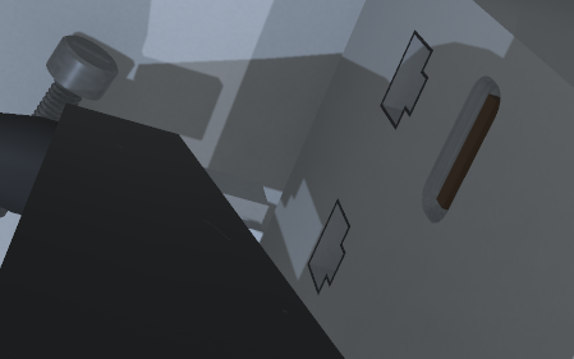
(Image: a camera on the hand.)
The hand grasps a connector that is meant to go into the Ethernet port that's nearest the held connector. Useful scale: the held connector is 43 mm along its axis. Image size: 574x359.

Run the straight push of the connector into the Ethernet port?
Yes. It's lined up and straight, so slide it straight in.
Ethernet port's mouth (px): [328, 246]
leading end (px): [253, 225]
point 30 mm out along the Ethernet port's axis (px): [145, 196]
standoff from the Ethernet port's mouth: 12.5 mm
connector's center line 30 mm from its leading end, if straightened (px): [67, 175]
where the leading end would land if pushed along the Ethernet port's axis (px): [328, 246]
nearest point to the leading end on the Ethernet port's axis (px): [253, 226]
